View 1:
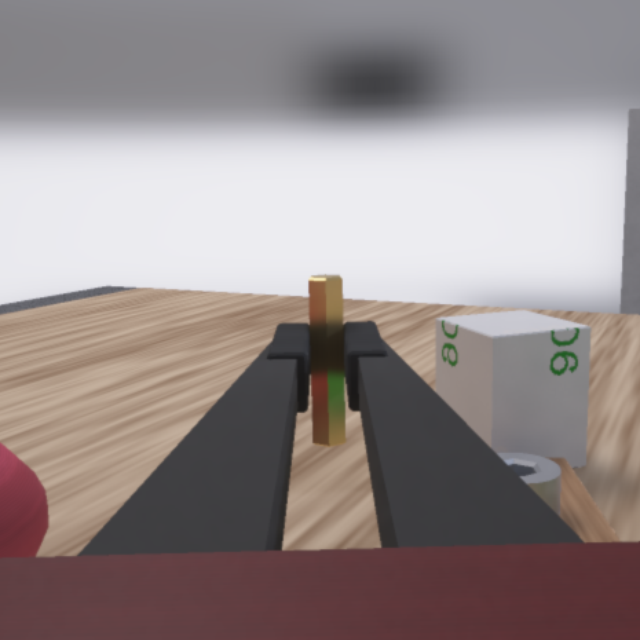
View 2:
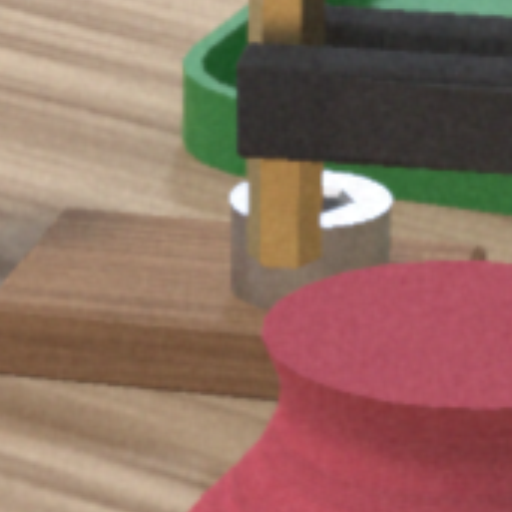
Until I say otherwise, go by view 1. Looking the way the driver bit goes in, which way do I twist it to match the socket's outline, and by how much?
Clockwise, 4°
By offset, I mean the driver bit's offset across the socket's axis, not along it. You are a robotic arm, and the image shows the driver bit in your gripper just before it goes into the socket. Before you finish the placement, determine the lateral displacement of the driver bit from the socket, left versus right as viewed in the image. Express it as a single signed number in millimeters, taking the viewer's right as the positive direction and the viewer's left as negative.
-43.1 mm
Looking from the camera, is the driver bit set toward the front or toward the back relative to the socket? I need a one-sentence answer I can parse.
It is set toward the front.
